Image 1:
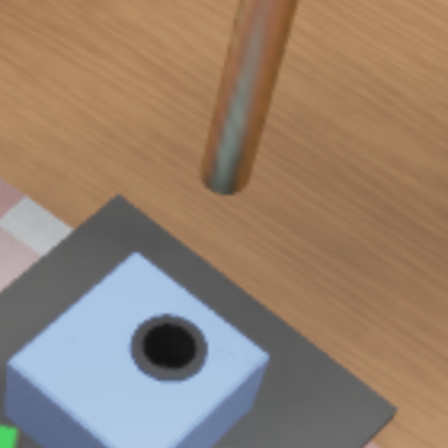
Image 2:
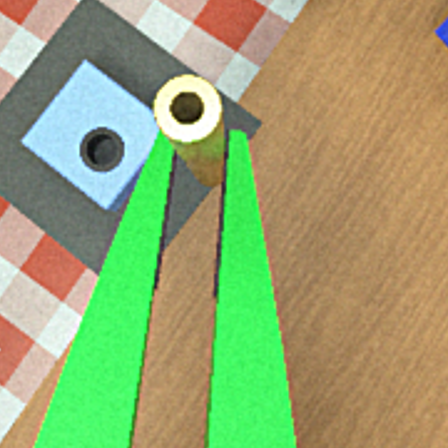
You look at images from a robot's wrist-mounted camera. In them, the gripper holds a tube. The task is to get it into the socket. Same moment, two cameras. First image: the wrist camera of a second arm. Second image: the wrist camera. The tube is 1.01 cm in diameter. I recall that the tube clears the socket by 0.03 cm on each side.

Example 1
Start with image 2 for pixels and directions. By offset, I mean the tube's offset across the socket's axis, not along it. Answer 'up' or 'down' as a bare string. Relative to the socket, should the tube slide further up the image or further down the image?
up
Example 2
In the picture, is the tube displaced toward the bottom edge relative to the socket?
Yes
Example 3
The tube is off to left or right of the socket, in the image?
Right
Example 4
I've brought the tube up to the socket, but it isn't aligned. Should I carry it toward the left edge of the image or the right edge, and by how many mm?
The left edge, 36.3 mm
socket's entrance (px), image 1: (169, 346)
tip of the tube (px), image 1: (224, 175)
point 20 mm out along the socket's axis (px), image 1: (183, 286)
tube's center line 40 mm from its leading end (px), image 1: (261, 27)
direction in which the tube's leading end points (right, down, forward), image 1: [-0.05, 0.46, 0.89]
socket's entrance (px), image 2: (101, 149)
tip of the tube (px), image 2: (211, 171)
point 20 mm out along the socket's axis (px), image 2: (89, 142)
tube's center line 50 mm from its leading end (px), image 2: (205, 155)
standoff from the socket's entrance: 8.8 mm
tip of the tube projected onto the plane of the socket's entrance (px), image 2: (211, 173)
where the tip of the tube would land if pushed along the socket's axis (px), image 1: (217, 202)
